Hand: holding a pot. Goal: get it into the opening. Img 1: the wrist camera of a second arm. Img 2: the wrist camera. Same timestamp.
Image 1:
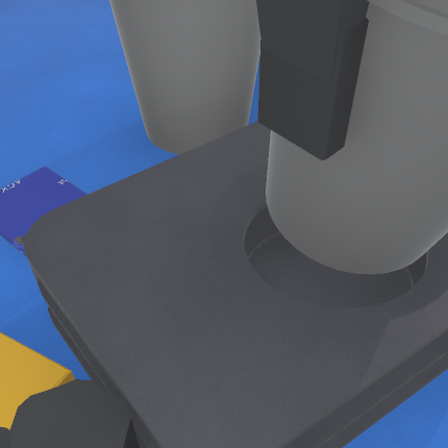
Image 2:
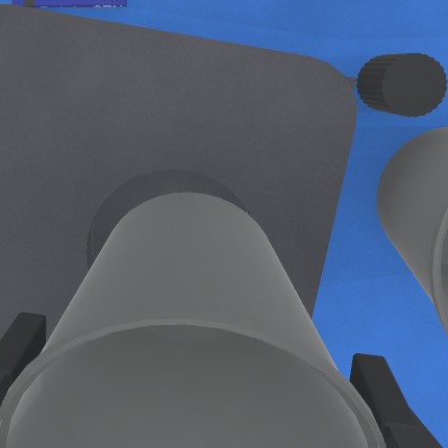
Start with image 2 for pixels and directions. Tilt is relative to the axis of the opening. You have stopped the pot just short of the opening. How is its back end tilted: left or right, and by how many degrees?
Left, 3°

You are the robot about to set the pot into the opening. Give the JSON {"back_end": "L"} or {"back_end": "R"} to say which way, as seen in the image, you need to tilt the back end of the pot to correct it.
{"back_end": "R"}

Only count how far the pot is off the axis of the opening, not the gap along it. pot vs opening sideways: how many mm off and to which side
4.0 mm, right

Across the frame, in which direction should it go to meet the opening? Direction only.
left

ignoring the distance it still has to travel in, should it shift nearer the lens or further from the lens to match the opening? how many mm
nearer the lens, 0.8 mm

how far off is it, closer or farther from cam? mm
farther, 0.8 mm

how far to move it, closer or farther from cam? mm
closer, 0.8 mm

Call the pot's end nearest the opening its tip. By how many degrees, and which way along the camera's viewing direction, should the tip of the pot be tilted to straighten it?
12° away from the camera
